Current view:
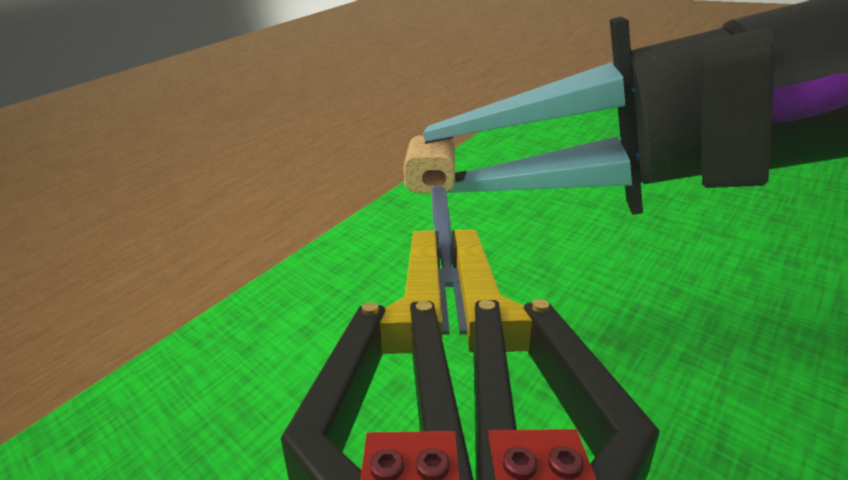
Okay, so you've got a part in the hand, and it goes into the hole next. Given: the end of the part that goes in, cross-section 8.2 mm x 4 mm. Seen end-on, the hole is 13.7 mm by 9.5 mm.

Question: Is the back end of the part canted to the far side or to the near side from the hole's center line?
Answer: near side
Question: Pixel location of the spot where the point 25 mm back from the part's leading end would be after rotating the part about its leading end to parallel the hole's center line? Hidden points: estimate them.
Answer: [436, 208]
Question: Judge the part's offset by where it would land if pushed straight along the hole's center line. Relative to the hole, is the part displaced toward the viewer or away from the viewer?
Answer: Away from the viewer
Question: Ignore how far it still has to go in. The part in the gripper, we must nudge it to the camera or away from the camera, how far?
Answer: To the camera, 4.2 mm.
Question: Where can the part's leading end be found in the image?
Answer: [438, 188]
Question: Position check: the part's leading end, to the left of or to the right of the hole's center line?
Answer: right
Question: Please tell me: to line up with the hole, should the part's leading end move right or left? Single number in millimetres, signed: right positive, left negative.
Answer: -2.7
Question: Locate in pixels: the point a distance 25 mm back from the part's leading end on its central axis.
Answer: [440, 204]
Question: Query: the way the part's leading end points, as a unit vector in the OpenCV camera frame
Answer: [-0.01, -0.42, 0.91]
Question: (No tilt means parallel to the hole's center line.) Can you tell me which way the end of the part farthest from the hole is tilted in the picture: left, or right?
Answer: Right
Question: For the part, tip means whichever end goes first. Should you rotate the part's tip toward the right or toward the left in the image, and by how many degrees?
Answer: Toward the right, 3.2°
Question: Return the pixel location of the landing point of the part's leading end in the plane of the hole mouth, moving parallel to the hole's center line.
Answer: [438, 185]
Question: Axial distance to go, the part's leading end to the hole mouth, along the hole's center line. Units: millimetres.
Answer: 4.0 mm
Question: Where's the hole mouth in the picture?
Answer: [434, 178]
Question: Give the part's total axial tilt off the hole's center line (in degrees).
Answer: 6.0
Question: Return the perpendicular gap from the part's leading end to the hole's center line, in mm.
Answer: 5.0
